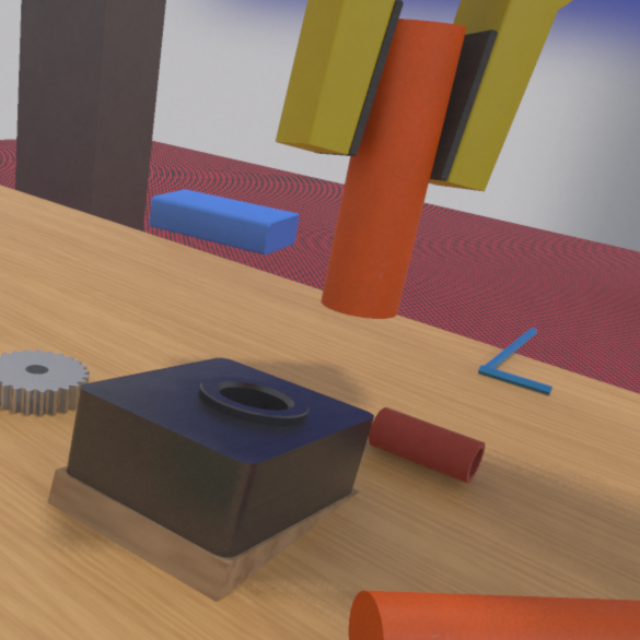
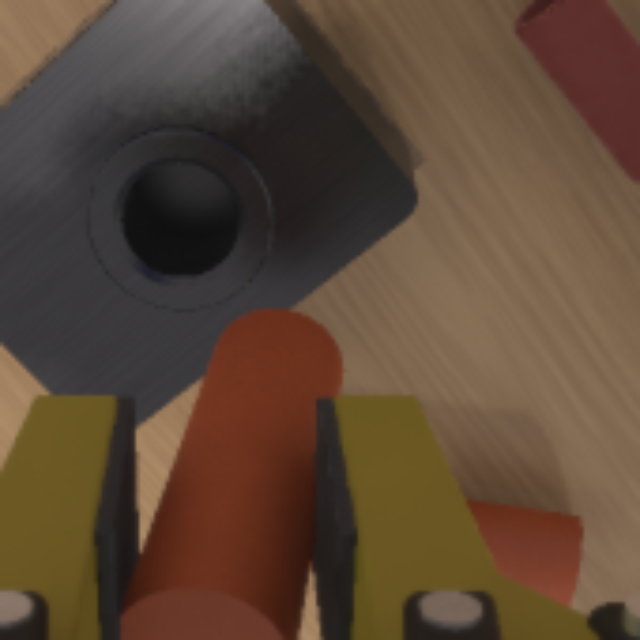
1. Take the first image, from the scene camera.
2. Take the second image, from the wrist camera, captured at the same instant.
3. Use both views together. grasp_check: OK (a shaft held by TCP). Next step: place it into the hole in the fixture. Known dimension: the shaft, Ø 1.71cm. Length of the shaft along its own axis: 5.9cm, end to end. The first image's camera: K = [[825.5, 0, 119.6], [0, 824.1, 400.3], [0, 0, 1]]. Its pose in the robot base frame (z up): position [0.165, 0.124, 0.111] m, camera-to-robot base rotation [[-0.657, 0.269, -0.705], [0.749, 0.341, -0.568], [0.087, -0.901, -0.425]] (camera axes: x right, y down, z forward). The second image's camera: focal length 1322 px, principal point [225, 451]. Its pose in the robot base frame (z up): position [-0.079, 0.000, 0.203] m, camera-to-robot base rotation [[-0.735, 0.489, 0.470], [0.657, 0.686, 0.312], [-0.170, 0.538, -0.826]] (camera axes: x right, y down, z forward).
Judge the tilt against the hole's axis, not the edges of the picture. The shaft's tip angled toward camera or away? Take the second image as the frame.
toward

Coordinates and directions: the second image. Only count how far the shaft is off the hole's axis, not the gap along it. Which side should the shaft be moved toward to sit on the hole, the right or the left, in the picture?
left

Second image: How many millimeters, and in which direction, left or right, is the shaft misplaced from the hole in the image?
17.0 mm, right

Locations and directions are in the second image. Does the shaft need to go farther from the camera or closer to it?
Closer to the camera, by 7.1 mm.
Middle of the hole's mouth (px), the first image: [254, 395]
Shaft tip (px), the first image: [358, 307]
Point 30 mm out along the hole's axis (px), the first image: [283, 276]
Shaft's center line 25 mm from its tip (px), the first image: [383, 196]
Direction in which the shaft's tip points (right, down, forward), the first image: [-0.10, 0.92, 0.39]
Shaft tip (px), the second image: [277, 368]
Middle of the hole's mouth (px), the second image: [179, 223]
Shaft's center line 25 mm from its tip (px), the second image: [251, 468]
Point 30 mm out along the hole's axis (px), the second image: [154, 299]
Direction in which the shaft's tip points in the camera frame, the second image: [0.15, -0.51, 0.85]
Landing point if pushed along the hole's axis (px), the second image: [284, 291]
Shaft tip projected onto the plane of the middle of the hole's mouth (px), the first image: [328, 417]
